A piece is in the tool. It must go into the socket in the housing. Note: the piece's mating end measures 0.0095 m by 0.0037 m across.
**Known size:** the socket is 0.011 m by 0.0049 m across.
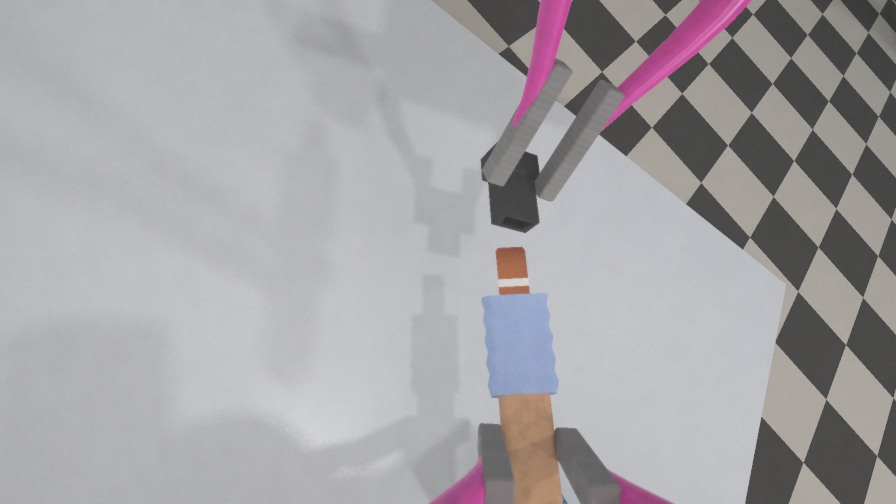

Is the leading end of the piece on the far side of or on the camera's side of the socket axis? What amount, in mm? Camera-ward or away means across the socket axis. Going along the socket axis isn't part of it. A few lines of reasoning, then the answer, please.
Leading end at (509, 249), socket at (515, 223)
Gap along the axis ≈ 10.7 mm
Pushed straight in, it lands at (506, 220)
Its miss has a component of 3.8 px towards the camera
Scale that way ≈ 1.48 px/mm
Offset = 3.8 / 1.48 = 2.6 mm
Answer: Camera's side, 2.6 mm
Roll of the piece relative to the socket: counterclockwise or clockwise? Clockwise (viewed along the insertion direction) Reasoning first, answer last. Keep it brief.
Across its leading end, its midline runs from (497, 249) to (521, 248)
Matched to the socket, that would run from (499, 247) to (519, 250)
So it's rolled about 30° counterclockwise
Answer: Counterclockwise
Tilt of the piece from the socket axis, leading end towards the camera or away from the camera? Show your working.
If it were straight, the piece would be seen about 63° from end-on
It's seen about 69° from end-on
Its tail end leans 69 - 63 = 6° away from the camera, so its leading end points towards the camera
Answer: Towards
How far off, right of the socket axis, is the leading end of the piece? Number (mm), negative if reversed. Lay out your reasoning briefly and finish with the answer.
Leading end at (509, 249), socket at (515, 223)
Gap along the axis ≈ 10.7 mm
Pushed straight in, it lands at (506, 220)
Its miss has a component of 8.4 px left
Scale that way ≈ 3.0 px/mm
Offset = 8.4 / 3.0 = 2.8 mm
Answer: -2.8
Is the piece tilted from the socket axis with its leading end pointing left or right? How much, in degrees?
0°
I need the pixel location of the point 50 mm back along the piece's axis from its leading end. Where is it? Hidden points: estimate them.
(525, 409)
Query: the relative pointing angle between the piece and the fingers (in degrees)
72°
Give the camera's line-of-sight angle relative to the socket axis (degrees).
60°
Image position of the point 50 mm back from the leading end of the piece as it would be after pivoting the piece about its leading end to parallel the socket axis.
(523, 407)
